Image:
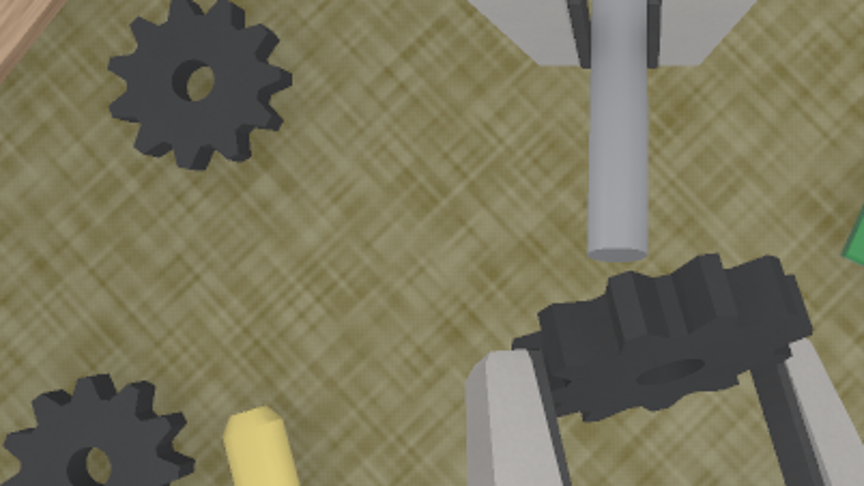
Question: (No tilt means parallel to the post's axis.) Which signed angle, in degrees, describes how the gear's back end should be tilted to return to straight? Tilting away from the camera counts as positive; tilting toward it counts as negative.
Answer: +8°

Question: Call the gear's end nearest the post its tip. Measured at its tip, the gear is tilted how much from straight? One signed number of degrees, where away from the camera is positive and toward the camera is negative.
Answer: +8°

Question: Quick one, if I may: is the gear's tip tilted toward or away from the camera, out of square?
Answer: Away

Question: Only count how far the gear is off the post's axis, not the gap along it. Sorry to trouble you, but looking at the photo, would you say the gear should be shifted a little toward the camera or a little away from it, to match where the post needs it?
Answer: away

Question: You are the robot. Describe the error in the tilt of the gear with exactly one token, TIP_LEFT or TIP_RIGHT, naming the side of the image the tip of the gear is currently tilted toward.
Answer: TIP_LEFT

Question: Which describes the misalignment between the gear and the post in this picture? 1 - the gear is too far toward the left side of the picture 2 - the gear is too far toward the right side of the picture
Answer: 2
